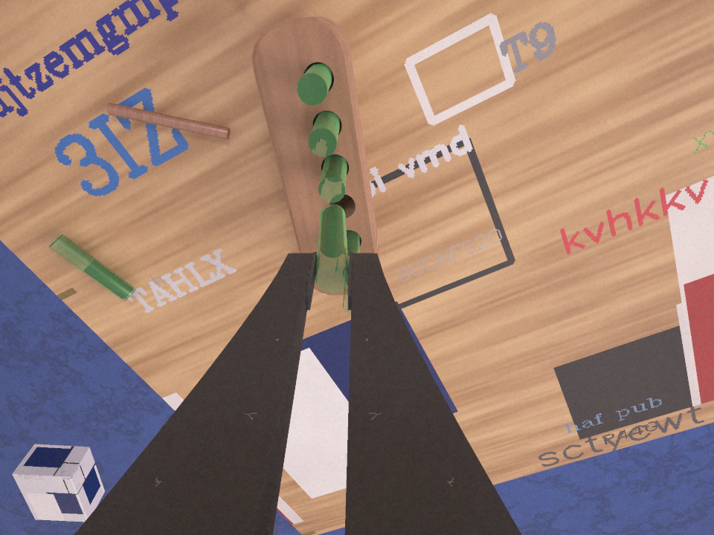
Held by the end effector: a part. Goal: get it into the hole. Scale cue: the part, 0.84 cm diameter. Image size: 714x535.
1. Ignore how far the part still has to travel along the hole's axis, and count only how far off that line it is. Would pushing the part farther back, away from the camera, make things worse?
No
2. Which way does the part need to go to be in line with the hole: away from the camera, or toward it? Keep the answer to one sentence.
It needs to go away from the camera.
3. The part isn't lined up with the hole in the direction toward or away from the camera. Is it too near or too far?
Too near
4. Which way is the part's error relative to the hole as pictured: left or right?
Left
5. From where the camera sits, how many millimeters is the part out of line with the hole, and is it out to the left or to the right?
3.1 mm, to the left
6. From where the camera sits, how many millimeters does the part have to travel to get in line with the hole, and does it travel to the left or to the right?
3.1 mm, to the right
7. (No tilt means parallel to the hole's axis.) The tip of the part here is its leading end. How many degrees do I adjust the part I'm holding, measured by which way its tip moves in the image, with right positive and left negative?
3°
